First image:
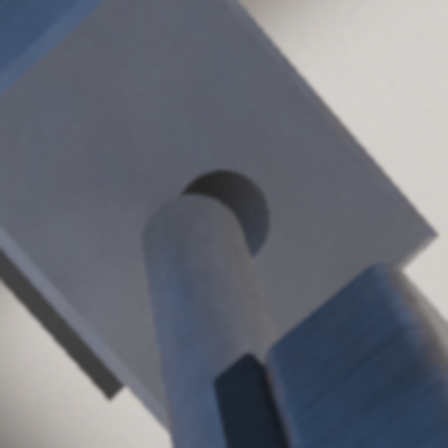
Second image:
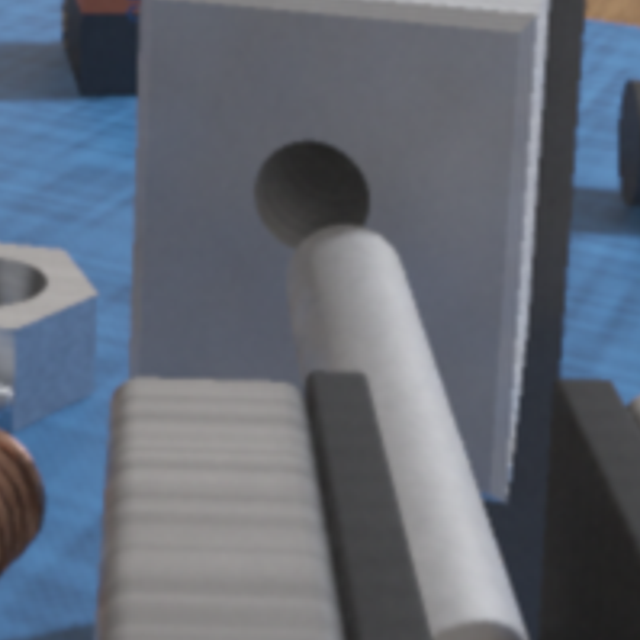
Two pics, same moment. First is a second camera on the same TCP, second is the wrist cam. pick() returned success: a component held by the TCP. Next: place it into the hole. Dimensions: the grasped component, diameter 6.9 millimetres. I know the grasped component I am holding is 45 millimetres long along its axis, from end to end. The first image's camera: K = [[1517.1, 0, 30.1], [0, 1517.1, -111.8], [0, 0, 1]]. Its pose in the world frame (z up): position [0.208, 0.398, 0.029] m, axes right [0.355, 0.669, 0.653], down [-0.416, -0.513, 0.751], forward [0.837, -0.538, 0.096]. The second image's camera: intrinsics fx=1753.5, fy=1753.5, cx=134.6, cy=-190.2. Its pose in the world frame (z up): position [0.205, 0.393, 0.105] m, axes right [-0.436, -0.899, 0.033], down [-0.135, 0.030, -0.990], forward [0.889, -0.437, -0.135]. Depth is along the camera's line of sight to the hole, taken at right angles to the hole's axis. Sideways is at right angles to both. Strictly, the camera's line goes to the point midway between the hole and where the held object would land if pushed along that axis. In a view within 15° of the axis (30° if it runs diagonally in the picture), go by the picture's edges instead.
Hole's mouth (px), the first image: [221, 220]
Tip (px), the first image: [192, 243]
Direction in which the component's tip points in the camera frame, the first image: [0.02, -0.14, 0.99]
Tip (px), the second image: [344, 281]
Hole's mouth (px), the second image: [311, 197]
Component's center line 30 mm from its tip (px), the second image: [416, 569]
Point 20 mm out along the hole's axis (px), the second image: [248, 325]
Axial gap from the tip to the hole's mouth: 6 mm
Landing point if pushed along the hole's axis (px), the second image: [359, 242]
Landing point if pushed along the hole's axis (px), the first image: [167, 225]
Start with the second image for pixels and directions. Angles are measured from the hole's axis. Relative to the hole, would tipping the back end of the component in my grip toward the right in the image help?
No
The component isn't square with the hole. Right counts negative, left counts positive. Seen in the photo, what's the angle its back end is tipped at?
-13°
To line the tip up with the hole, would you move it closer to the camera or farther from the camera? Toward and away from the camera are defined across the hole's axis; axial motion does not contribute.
Closer
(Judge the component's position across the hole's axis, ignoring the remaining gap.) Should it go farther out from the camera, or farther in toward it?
Farther in toward the camera, 1 mm.
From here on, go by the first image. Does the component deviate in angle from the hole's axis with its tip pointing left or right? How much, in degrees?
Right, 11 degrees
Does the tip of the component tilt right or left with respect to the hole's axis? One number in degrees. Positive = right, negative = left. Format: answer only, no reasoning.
11
